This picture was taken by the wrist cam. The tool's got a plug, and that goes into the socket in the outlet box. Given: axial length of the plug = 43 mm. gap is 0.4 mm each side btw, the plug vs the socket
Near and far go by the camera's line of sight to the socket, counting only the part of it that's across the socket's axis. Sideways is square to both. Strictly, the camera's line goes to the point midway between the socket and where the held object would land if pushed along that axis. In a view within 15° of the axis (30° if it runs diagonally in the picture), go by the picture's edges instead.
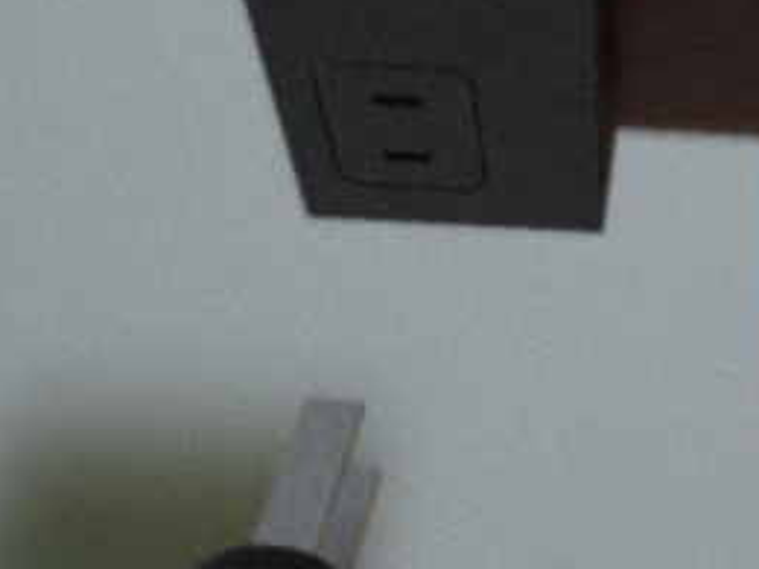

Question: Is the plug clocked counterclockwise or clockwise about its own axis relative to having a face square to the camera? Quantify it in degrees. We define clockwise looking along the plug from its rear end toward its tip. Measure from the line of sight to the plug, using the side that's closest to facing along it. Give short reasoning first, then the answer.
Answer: Across its tip, its midline runs from [317, 434] to [373, 436]
Square to the camera, that would run from [317, 429] to [373, 441]
So it's rolled about 19° counterclockwise
Final answer: 19° counterclockwise
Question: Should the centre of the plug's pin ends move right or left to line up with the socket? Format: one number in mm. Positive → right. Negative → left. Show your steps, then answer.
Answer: Tip at [345, 435], socket at [402, 129]
Gap along the axis ≈ 44.6 mm
Pushed straight in, it lands at [434, 120]
Its miss has a component of 27.7 px right
Scale that way ≈ 7.15 px/mm
Offset = 27.7 / 7.15 = 3.9 mm
Final answer: -3.9
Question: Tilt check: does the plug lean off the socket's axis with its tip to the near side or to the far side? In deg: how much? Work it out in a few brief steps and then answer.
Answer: If it were straight, the plug would be seen about 67° from end-on
It's seen about 60° from end-on
Its rear end leans 67 - 60 = 7° to the near side, so its tip points to the far side
Final answer: 7° to the far side
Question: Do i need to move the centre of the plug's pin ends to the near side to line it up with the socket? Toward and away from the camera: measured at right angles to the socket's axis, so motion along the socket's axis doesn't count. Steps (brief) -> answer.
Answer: Tip at [345, 435], socket at [402, 129]
Gap along the axis ≈ 44.6 mm
Pushed straight in, it lands at [434, 120]
Its miss has a component of 16.8 px to the near side
Scale that way ≈ 4.32 px/mm
Offset = 16.8 / 4.32 = 3.9 mm
Final answer: No
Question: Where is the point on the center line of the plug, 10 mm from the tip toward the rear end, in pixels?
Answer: [316, 524]
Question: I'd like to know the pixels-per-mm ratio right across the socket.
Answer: 7.1
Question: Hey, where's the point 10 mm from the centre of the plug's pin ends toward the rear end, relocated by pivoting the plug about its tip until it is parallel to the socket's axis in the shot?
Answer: [318, 529]
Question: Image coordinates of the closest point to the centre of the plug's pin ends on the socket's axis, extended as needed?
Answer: [306, 443]
